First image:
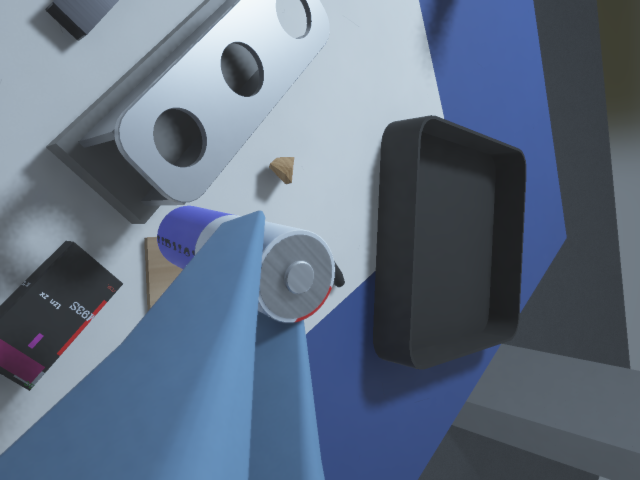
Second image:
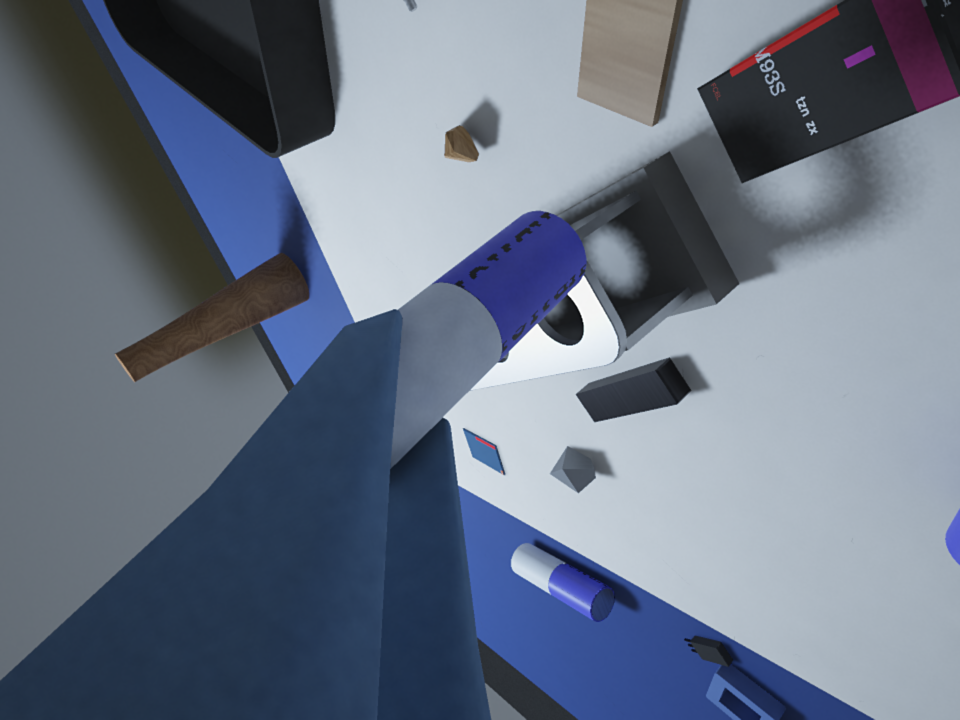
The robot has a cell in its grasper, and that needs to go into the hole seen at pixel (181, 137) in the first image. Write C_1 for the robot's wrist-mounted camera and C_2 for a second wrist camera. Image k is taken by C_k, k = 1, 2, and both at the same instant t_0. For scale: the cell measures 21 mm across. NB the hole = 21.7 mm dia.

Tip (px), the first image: (188, 236)
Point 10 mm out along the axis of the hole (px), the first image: (195, 134)
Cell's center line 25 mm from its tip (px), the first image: (217, 247)
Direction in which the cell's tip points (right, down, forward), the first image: [-0.58, -0.14, 0.80]
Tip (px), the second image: (547, 251)
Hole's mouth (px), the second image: (555, 314)
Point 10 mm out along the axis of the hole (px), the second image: (532, 331)
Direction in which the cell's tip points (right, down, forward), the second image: [0.57, -0.54, 0.61]
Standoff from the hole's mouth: 15.4 mm
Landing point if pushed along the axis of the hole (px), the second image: (588, 224)
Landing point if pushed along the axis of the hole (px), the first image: (166, 234)

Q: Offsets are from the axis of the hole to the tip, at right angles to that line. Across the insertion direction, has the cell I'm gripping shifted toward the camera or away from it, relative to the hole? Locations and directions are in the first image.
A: It has shifted toward the camera.

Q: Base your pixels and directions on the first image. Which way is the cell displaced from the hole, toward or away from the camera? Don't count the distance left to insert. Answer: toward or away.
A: toward

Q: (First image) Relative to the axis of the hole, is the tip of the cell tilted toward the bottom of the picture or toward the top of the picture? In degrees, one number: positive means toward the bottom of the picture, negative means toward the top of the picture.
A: -4

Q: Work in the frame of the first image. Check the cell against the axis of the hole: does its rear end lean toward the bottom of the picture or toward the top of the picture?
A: Down

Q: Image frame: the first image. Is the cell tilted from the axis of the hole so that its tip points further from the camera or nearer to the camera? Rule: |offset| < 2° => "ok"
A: Further

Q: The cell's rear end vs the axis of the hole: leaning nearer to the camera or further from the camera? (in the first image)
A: Nearer

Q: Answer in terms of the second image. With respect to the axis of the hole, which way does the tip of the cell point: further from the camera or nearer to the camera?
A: Further

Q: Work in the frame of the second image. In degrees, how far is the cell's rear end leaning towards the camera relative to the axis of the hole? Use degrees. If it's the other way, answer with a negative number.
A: 10
